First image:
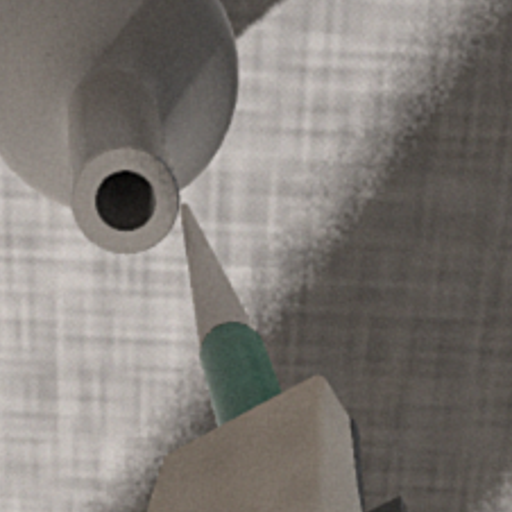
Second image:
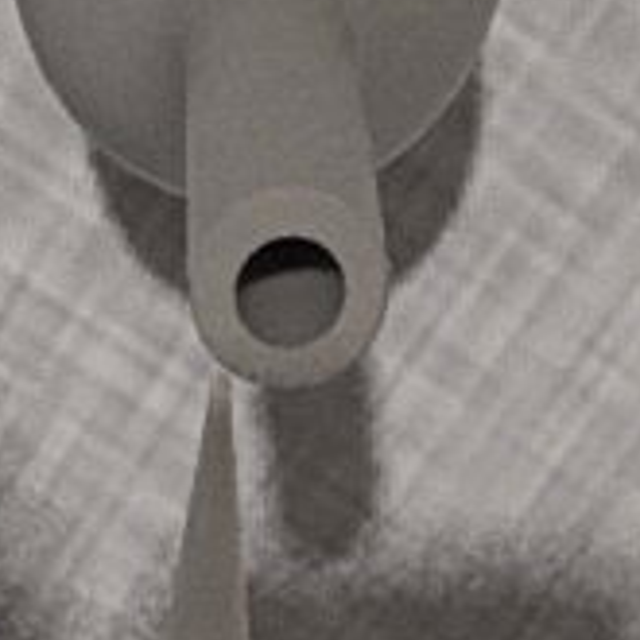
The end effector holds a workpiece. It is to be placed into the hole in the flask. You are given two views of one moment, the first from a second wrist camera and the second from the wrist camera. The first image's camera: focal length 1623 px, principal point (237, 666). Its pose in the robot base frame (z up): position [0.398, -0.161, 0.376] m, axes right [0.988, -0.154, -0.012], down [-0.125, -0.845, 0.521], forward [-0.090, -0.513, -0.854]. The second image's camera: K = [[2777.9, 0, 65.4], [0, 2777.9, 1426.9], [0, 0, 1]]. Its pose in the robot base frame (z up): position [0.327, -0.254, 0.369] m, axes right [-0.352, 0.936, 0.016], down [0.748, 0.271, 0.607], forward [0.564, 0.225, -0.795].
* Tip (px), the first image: (184, 207)
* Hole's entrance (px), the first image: (125, 201)
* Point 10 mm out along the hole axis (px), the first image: (128, 221)
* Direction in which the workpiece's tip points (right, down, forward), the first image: [-0.12, -0.53, 0.84]
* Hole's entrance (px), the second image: (289, 292)
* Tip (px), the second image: (221, 378)
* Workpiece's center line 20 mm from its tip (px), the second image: (214, 502)
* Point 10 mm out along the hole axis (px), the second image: (294, 349)
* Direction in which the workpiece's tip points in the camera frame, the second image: [0.06, -0.69, 0.72]
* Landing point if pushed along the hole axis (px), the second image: (221, 377)
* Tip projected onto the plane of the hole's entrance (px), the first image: (184, 207)
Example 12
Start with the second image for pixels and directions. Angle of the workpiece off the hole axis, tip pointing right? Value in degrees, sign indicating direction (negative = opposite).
2
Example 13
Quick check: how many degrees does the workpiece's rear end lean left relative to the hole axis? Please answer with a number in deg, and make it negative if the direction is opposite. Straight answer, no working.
2
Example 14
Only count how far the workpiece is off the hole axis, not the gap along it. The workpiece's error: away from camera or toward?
Away from the camera.
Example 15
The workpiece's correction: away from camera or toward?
Toward the camera.
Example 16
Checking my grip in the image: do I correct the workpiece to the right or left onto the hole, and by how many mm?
Right, 5 mm
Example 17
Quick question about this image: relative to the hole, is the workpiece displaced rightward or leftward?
It's displaced leftward.
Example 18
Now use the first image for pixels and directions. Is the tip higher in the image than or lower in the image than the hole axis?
Lower
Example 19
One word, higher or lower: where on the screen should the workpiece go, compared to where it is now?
higher
